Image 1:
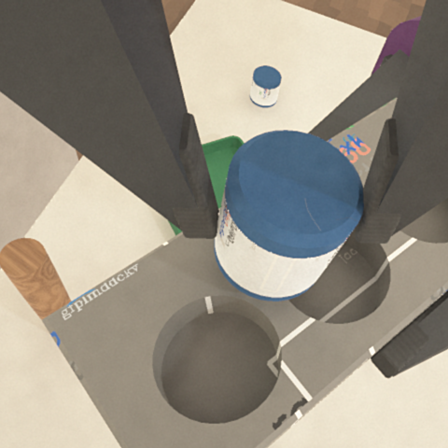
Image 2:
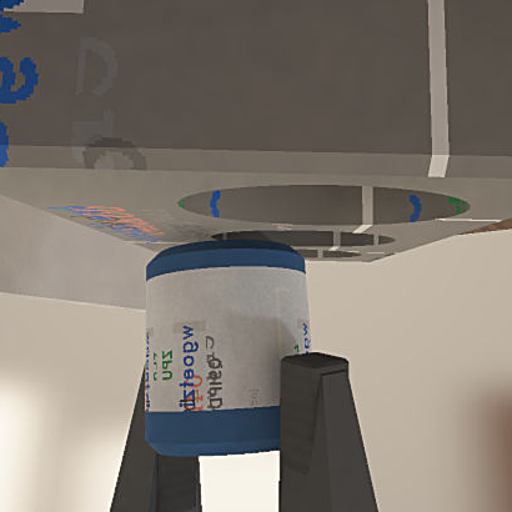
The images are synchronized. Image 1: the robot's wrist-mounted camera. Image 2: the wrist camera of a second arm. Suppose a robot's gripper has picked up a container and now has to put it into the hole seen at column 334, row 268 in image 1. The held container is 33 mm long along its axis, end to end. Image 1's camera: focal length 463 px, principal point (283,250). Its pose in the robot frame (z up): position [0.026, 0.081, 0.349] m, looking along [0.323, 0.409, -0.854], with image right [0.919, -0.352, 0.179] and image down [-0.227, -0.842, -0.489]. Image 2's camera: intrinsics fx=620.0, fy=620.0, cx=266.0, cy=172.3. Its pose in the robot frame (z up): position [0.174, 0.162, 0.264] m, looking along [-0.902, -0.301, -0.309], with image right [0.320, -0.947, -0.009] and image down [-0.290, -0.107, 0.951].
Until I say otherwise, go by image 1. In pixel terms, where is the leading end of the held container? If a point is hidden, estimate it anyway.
(268,252)
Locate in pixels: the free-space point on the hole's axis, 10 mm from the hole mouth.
(341,252)
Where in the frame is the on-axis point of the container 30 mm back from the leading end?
(296,188)
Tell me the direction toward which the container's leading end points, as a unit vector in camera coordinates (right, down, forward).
[-0.22, 0.45, 0.87]
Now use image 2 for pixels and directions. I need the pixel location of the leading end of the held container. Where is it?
(226,254)
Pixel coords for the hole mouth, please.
(302,239)
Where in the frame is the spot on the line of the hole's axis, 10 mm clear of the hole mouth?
(301,299)
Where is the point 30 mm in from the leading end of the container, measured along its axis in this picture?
(231,426)
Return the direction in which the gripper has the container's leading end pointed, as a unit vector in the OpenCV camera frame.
[-0.05, -0.95, 0.31]
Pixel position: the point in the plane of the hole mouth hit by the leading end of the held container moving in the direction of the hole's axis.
(226,243)
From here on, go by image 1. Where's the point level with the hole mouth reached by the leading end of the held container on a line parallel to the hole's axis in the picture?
(268,255)
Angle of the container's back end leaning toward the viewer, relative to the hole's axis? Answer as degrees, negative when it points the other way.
-3
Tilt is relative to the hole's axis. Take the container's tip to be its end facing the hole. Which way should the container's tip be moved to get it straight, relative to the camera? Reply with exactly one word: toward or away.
away
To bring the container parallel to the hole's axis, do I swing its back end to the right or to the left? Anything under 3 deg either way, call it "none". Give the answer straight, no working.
left
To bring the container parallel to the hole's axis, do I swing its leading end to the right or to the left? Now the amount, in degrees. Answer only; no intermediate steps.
right, 8 deg
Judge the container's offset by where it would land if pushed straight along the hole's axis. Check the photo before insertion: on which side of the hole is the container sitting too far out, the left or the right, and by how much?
The left, 18.0 mm
